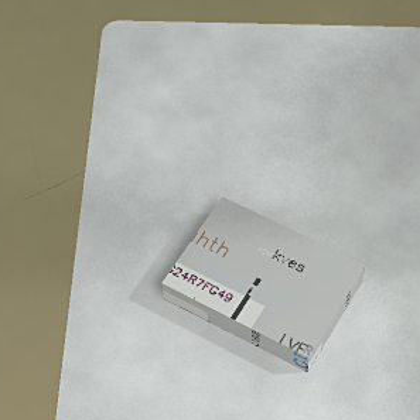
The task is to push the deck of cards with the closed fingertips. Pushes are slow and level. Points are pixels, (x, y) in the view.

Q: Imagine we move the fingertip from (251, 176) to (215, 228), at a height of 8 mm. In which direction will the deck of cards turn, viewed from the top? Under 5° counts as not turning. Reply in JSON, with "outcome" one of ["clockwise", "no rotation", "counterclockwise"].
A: {"outcome": "counterclockwise"}
